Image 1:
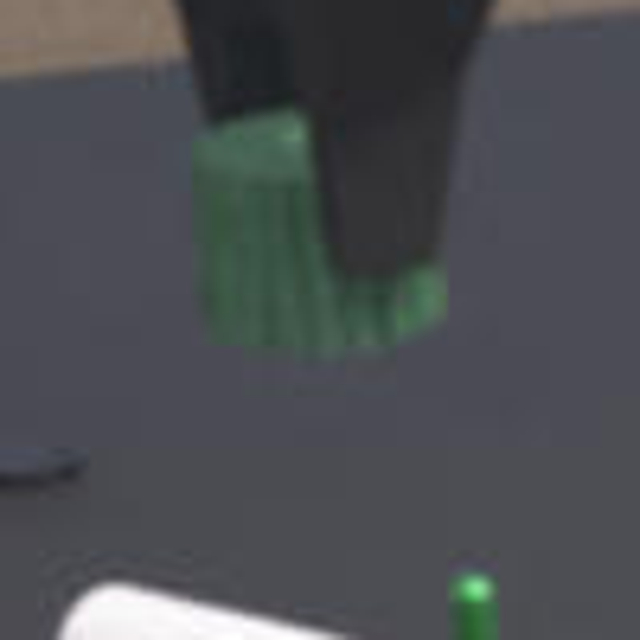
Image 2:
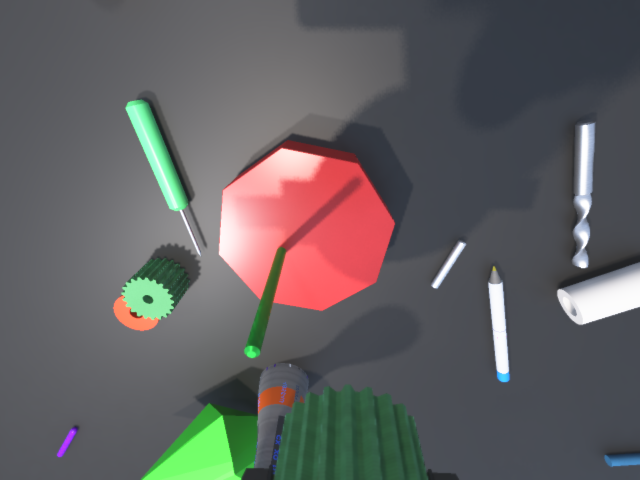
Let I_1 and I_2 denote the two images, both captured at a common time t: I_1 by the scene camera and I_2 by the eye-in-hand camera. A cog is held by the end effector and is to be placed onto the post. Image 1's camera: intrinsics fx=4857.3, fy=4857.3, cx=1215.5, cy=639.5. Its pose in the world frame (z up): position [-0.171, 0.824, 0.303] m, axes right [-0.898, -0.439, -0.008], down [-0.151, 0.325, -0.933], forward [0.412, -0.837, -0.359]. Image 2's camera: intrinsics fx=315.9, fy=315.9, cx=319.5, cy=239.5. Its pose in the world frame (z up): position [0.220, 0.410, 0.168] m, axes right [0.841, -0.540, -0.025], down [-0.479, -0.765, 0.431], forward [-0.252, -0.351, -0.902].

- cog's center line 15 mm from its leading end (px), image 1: (315, 200)
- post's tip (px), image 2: (251, 354)
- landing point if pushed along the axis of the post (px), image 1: (341, 523)
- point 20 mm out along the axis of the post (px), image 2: (234, 413)
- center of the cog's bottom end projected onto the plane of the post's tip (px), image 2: (343, 342)
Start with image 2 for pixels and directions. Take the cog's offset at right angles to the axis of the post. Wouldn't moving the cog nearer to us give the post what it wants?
No
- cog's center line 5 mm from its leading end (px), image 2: (349, 455)
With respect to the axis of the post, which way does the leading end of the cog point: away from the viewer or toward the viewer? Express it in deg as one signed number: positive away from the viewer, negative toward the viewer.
1.1
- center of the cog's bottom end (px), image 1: (325, 314)
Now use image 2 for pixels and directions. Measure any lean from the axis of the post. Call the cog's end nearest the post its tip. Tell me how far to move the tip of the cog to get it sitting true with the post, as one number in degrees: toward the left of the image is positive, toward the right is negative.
2.4°
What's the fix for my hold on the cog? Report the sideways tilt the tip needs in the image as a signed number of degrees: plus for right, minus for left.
-2.4°
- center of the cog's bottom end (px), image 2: (349, 432)
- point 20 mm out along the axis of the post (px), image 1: (461, 427)
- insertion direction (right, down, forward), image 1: [0.01, 0.93, 0.36]
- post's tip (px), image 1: (471, 581)
